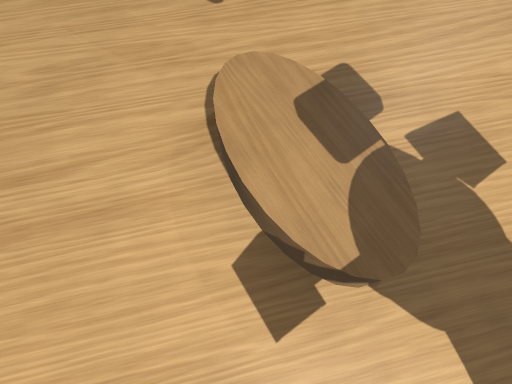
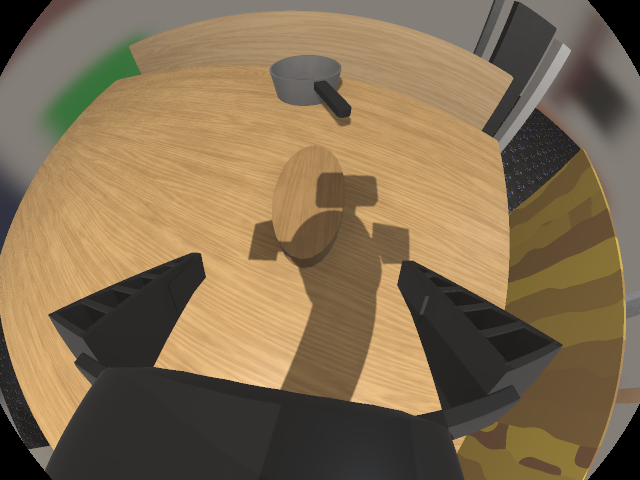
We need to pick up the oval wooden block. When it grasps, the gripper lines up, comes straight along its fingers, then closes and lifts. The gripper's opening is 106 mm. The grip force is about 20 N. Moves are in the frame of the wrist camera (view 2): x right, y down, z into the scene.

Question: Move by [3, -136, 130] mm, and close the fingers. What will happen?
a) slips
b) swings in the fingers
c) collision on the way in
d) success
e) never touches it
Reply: e

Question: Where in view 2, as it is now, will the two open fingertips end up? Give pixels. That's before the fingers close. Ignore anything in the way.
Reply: [268, 137] and [357, 138]

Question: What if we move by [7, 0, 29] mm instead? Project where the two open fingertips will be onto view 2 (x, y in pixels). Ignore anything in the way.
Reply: [234, 261] and [394, 266]

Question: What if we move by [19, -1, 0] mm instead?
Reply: [234, 264] and [431, 269]

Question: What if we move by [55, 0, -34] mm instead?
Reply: [295, 279] and [518, 275]

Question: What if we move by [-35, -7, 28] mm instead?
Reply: [181, 249] and [330, 256]

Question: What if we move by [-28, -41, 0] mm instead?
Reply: [167, 195] and [347, 194]

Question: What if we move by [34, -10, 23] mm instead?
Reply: [270, 247] and [434, 251]

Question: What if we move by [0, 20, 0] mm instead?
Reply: [206, 300] and [397, 309]

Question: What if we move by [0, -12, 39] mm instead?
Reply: [229, 243] and [380, 248]
